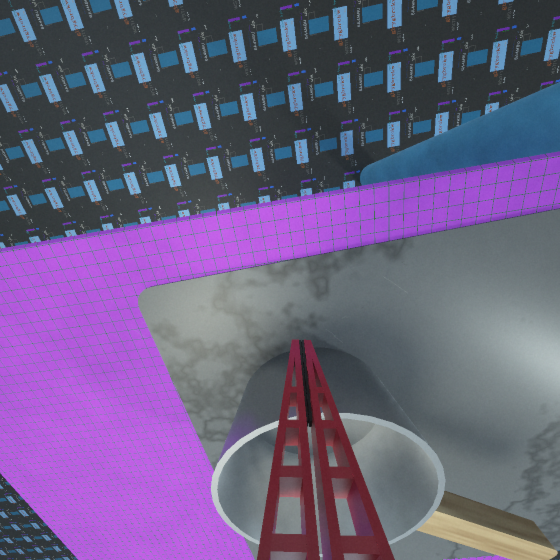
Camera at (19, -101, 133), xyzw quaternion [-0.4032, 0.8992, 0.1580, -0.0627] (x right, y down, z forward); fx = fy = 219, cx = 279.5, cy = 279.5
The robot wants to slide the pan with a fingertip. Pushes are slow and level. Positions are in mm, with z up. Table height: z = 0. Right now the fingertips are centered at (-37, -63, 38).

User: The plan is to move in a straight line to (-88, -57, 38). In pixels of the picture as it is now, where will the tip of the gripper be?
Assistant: (350, 403)

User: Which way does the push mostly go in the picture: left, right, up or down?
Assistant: down

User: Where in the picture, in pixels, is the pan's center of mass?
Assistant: (325, 436)

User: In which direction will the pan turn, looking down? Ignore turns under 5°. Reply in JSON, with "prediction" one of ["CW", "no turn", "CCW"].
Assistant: {"prediction": "CW"}

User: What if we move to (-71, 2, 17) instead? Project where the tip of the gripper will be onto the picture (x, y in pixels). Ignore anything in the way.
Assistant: (258, 406)

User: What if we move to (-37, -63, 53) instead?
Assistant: (303, 363)
